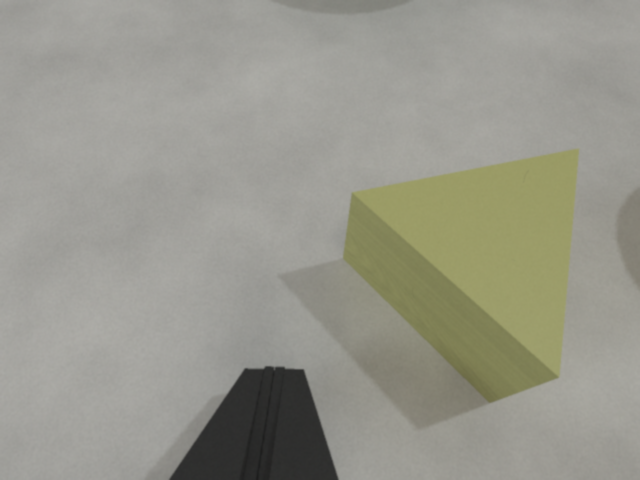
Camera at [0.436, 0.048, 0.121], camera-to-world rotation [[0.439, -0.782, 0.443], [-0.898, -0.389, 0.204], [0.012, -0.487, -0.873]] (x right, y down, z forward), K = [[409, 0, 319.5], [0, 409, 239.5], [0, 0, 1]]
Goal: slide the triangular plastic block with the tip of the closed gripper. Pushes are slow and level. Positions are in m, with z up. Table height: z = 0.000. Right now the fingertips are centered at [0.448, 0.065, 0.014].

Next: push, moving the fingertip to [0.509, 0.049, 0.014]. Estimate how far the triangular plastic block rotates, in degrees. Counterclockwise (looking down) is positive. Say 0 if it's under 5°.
-30
